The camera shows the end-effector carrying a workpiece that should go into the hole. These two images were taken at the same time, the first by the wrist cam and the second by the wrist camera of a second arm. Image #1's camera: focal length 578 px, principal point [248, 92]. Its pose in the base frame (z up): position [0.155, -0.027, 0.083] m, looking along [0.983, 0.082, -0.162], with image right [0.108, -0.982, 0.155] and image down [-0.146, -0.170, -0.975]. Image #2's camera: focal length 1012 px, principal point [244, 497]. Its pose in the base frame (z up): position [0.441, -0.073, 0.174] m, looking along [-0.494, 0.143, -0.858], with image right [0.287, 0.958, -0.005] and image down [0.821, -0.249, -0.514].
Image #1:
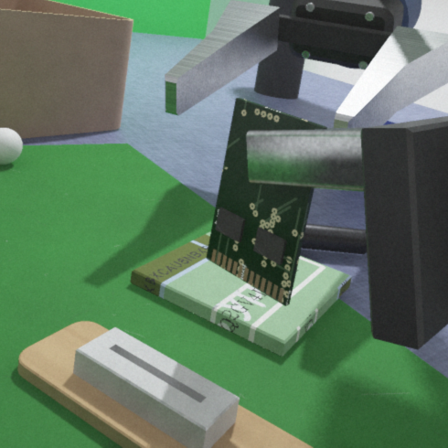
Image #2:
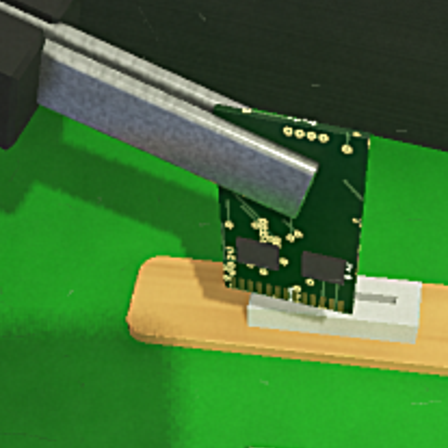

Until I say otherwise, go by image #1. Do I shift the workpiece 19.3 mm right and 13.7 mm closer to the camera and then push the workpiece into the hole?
No. That move goes the wrong way. Twist the workpiece 10° counterclockwise, as seen from its rear end. Move the workpiece 19.3 mm left and 13.7 mm closer to the camera. Then slide it straight in.
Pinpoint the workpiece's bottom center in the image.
[245, 280]
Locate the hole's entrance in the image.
[155, 371]
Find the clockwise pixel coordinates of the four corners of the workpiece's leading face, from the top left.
[205, 258], [209, 257], [289, 305], [285, 307]
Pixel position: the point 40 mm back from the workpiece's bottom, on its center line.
[273, 137]
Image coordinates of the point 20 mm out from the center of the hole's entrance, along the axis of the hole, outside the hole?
[166, 298]
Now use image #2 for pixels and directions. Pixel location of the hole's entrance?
[335, 293]
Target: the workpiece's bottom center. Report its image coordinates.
[288, 298]
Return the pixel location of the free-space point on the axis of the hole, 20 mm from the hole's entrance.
[342, 233]
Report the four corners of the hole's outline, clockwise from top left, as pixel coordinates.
[276, 283], [396, 296], [396, 304], [274, 291]
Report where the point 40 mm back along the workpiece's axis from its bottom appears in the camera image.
[290, 151]
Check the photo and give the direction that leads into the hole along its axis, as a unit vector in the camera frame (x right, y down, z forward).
[0.01, 0.51, 0.86]
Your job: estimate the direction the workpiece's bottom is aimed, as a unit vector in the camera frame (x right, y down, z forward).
[0.03, 0.50, 0.87]
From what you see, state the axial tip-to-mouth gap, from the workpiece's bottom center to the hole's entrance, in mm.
20.5 mm
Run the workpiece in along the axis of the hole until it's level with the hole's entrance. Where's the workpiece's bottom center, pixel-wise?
[285, 358]
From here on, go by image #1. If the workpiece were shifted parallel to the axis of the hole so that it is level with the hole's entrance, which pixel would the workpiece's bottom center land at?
[233, 350]
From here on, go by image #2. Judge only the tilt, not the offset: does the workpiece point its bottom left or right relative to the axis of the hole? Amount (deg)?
right, 1°
